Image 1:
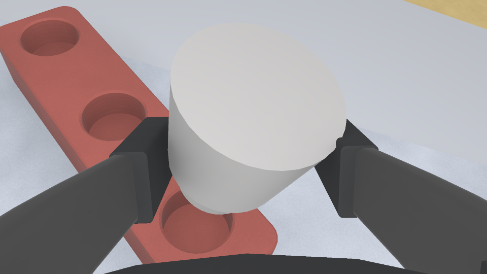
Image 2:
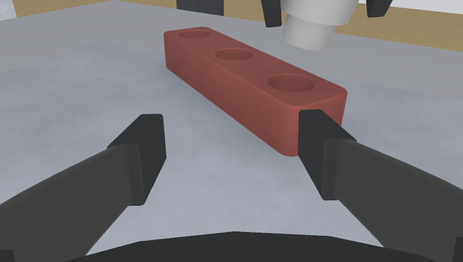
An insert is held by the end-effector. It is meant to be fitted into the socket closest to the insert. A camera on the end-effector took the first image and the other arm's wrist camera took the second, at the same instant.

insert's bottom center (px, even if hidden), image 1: x=215, y=179
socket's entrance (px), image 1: x=197, y=216
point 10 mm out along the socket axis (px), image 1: x=198, y=205
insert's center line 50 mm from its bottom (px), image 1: x=259, y=96
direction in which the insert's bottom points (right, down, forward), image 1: [-0.29, 0.53, 0.80]
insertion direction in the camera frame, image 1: [-0.12, 0.59, 0.80]
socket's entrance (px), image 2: x=291, y=82
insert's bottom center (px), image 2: x=304, y=41
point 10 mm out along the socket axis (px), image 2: x=292, y=66
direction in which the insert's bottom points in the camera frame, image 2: [-0.17, 0.81, 0.56]
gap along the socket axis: 24.6 mm
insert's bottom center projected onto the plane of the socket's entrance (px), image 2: x=300, y=80
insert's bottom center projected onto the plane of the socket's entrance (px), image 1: x=211, y=209
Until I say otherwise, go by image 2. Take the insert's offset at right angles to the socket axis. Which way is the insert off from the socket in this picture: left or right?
right
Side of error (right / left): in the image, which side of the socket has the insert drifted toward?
Right
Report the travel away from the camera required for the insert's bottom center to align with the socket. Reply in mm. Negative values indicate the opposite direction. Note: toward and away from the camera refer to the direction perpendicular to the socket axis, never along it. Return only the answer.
-3.7
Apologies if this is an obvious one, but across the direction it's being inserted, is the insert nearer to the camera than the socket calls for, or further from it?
further
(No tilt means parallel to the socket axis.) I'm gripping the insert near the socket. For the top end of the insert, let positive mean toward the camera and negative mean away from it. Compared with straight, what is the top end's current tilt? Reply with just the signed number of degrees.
2
